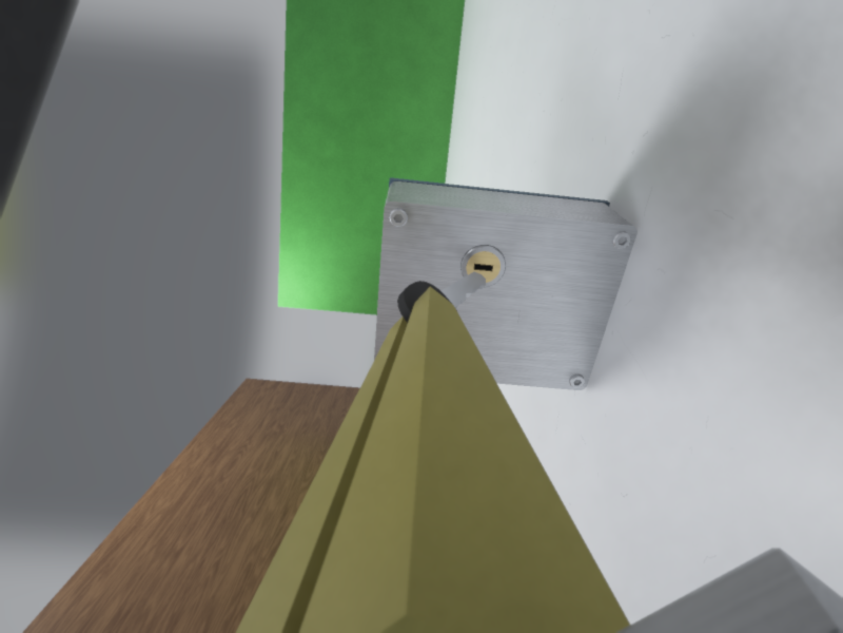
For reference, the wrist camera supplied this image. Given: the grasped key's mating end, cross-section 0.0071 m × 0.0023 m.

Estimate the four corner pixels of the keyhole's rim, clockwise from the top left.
(474, 263), (493, 265), (492, 271), (473, 269)

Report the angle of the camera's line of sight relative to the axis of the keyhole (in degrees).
24

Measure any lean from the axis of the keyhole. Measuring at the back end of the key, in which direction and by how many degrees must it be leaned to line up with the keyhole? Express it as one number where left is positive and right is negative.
-26°

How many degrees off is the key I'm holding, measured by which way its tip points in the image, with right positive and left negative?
26°

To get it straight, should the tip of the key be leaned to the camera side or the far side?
Lean it 16° to the camera side.

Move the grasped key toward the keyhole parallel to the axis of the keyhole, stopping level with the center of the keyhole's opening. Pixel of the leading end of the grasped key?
(478, 268)

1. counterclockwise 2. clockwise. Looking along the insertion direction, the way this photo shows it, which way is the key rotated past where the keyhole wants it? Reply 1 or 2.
2

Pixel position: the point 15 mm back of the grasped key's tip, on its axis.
(464, 290)

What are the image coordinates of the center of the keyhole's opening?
(483, 267)

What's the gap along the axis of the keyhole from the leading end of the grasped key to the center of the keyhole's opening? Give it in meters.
0.0100 m

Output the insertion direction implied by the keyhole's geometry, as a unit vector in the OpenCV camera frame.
[0.00, -0.47, 0.88]

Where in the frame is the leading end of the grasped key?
(481, 278)
